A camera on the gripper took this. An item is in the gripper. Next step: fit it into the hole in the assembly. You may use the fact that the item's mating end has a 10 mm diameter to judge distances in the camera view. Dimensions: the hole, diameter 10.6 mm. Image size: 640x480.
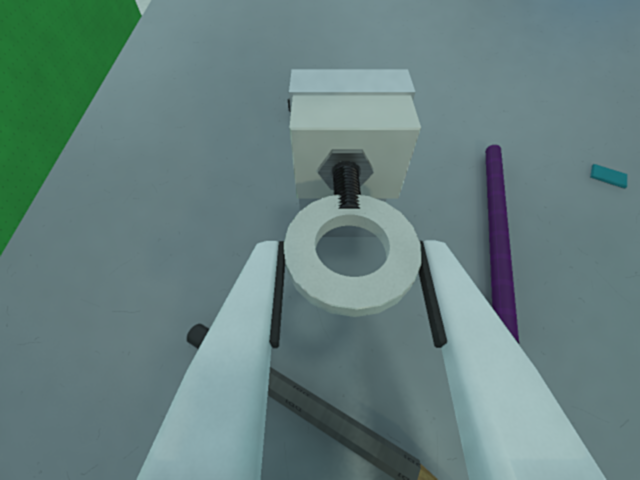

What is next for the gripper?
It's lined up and straight, so guide it straight in.
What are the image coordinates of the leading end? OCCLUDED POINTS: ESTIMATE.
(345, 173)
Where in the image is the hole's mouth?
(345, 172)
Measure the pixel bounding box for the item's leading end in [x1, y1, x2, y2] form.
[333, 163, 358, 182]
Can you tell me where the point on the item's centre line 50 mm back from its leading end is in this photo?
(354, 295)
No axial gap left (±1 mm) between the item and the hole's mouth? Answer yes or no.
yes
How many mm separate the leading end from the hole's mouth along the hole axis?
0.7 mm
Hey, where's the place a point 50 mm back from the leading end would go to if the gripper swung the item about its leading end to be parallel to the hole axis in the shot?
(353, 295)
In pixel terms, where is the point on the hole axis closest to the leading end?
(345, 174)
